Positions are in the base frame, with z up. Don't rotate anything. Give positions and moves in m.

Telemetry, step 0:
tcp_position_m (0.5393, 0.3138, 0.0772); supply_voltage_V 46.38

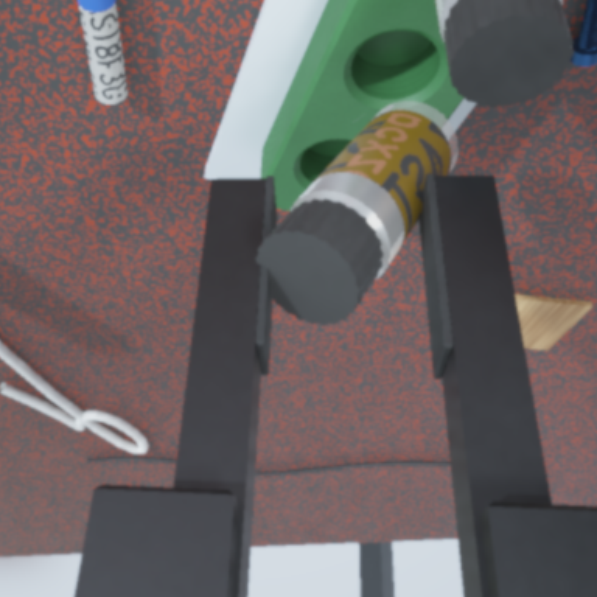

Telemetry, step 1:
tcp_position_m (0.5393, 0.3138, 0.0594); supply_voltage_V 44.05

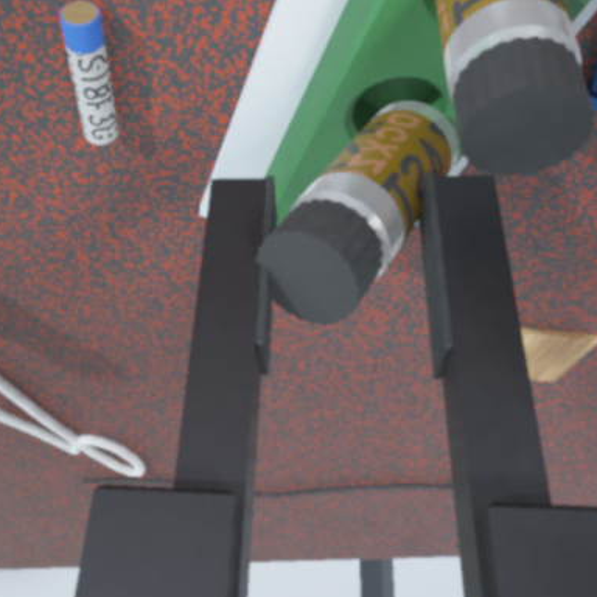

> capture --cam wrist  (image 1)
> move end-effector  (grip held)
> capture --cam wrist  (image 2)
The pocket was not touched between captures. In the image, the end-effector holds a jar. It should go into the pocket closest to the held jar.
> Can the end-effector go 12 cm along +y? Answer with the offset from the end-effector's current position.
(0.0000, 0.1200, 0.0000)
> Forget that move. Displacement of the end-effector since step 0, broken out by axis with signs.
(0.0000, 0.0000, -0.0178)
